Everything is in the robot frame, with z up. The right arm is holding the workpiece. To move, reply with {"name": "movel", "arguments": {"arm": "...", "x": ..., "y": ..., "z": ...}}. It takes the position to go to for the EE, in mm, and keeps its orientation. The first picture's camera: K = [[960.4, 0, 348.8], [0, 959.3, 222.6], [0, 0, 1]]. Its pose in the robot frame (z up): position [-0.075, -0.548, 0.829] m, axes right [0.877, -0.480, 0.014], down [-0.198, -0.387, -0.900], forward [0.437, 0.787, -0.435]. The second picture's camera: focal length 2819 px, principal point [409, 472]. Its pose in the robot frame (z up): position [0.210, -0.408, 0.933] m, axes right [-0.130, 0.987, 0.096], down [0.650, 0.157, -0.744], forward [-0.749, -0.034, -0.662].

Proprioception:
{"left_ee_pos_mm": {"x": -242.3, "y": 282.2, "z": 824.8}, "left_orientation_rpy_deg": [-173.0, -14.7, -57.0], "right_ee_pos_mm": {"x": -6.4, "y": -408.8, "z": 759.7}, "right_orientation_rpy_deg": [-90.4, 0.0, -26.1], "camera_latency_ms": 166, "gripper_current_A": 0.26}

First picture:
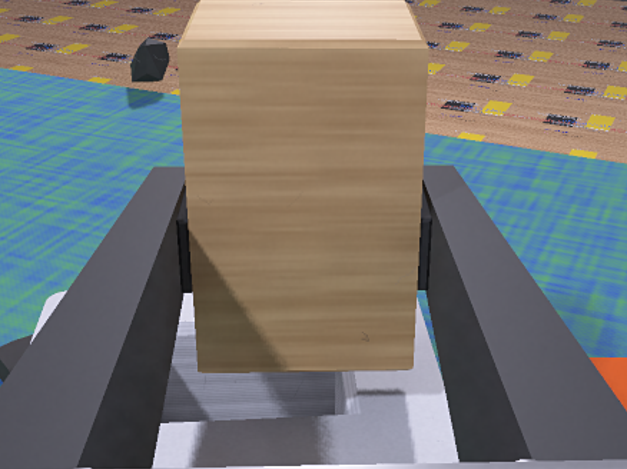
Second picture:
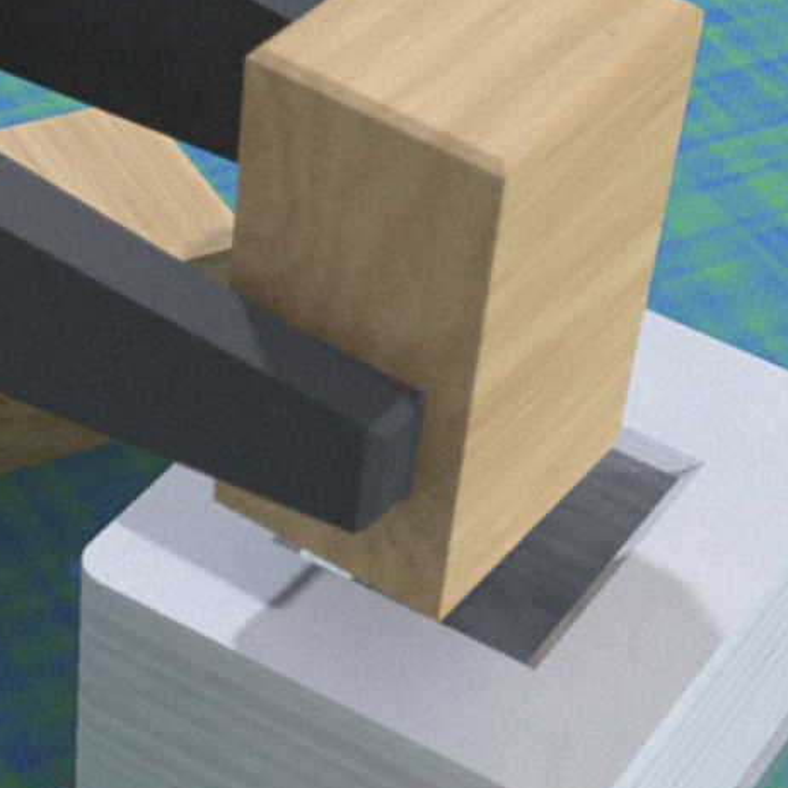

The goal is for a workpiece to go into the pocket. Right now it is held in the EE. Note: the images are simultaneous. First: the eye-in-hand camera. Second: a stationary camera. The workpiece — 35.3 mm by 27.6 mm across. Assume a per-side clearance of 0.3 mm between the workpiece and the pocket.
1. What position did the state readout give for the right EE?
{"x": -6.4, "y": -408.8, "z": 759.7}
